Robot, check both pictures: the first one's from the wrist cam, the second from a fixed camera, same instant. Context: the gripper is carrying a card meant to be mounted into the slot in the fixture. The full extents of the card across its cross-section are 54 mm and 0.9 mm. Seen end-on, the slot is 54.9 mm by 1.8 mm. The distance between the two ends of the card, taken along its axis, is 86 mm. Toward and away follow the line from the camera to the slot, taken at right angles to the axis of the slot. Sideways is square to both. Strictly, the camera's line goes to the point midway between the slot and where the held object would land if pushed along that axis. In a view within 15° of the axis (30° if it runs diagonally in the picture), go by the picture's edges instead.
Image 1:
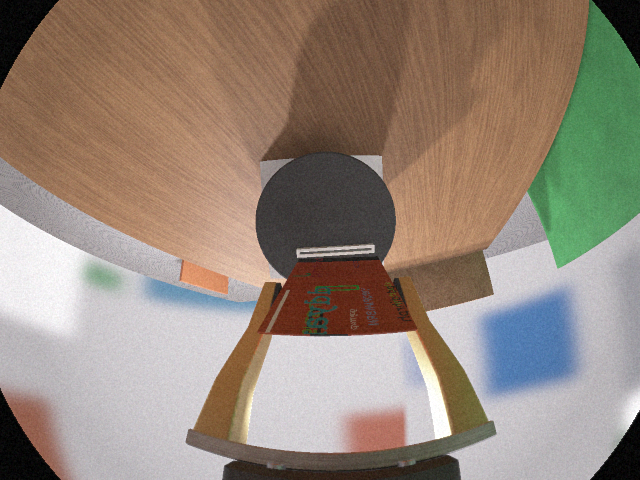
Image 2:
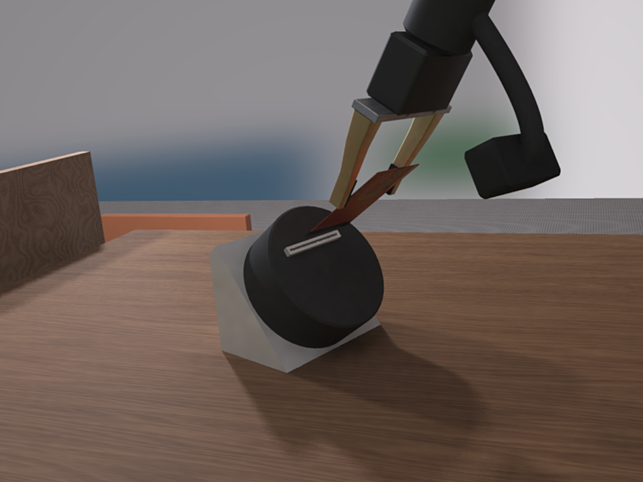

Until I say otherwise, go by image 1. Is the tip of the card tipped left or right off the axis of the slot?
right
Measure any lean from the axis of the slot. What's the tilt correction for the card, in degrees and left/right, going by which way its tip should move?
6° left
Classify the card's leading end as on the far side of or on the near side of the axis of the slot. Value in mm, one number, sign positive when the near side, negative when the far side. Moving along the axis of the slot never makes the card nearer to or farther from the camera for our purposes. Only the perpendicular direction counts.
-0.2
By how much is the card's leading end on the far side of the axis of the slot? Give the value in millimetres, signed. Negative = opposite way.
0.2
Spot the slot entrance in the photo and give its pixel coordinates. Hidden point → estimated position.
[336, 251]
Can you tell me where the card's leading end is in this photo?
[338, 258]
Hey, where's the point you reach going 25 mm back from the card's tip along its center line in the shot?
[338, 270]
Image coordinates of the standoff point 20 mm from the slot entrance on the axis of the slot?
[338, 259]
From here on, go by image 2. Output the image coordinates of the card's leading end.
[326, 230]
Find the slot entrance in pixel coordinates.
[314, 241]
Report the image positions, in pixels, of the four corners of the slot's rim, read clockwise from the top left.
[290, 249], [336, 232], [337, 234], [291, 251]
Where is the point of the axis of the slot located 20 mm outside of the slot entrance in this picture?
[328, 229]
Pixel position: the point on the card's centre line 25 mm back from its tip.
[346, 213]
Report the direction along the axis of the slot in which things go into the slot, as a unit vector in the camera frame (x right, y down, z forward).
[-0.53, 0.49, 0.69]
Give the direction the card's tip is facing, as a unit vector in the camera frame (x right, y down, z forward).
[-0.60, 0.51, 0.62]
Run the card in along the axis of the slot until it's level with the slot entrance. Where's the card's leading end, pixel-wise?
[314, 241]
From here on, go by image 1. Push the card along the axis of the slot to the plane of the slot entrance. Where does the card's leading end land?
[336, 251]
